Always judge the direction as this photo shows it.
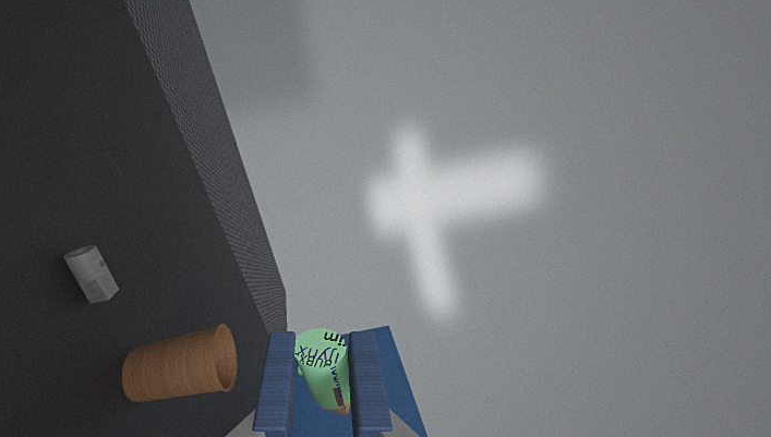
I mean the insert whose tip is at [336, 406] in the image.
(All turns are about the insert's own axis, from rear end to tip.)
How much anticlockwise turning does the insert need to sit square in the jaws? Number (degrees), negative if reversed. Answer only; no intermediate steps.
18
